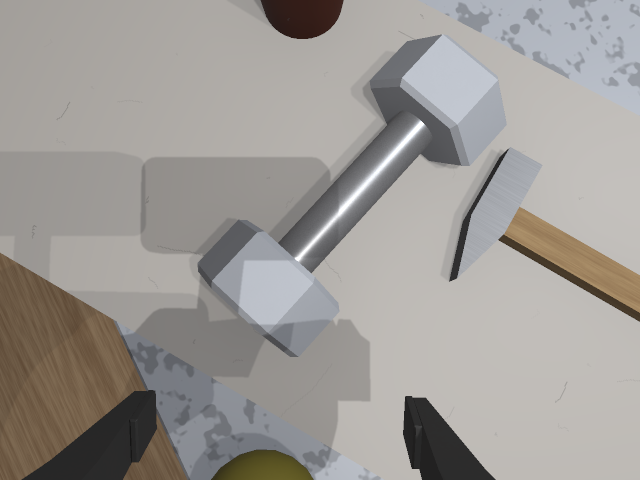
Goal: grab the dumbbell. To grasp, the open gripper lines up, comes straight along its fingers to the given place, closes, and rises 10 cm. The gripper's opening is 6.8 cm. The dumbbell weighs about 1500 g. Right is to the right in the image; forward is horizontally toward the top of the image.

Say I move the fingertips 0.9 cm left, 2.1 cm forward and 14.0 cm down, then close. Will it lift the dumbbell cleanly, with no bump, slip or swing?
No

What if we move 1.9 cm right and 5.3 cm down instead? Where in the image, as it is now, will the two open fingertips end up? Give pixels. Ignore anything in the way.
(246, 391) and (434, 395)

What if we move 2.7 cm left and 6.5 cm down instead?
(130, 388) and (309, 392)

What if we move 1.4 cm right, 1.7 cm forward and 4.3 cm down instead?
(230, 345) and (425, 349)

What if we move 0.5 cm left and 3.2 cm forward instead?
(144, 293) and (384, 298)

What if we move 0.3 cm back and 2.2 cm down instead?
(175, 411) and (394, 416)

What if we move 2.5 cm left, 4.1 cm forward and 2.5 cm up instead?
(35, 246) and (313, 253)

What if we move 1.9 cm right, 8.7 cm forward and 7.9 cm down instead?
(258, 175) and (418, 179)
